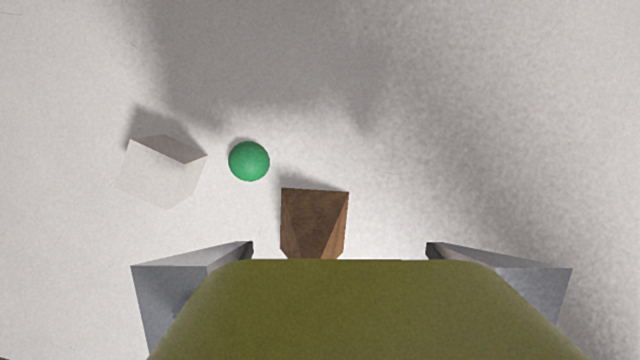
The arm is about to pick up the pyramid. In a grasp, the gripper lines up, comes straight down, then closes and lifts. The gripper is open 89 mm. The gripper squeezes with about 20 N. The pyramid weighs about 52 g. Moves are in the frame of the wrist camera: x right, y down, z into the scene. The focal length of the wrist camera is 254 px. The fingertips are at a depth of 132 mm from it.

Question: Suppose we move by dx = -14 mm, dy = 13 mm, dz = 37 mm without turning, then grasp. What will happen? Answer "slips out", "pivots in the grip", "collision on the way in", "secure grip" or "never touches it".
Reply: secure grip
